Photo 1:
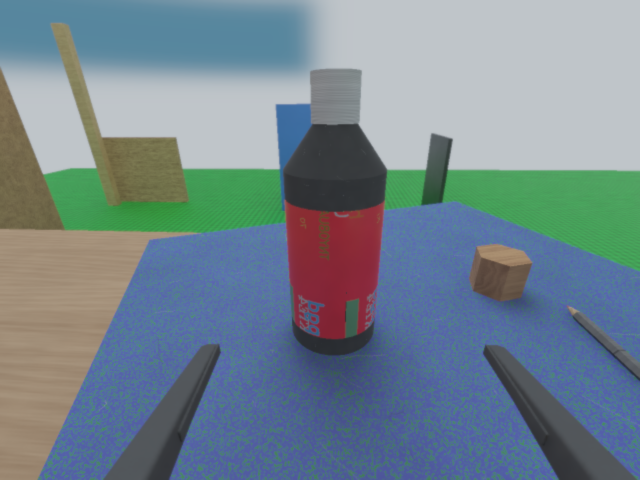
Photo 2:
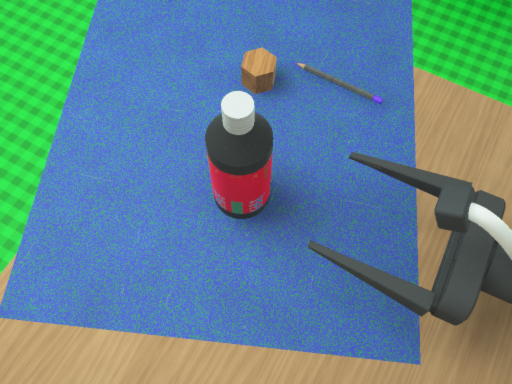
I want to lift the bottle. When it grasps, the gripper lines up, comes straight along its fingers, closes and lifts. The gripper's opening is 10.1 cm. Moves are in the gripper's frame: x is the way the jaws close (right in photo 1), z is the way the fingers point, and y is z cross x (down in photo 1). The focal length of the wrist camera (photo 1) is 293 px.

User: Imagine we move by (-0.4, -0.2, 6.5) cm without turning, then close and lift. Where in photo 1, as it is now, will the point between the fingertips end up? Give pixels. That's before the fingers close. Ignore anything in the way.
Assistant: (335, 261)

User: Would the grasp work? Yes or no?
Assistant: No
